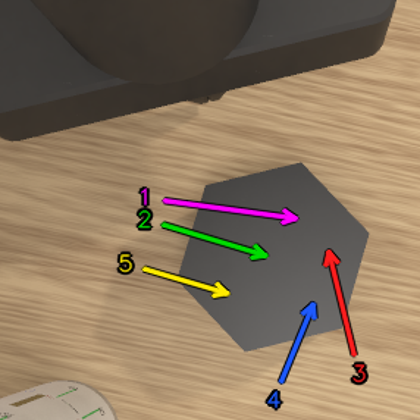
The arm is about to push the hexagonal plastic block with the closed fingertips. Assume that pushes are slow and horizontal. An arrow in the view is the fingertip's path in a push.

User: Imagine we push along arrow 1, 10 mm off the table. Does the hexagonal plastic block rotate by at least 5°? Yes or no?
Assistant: Yes
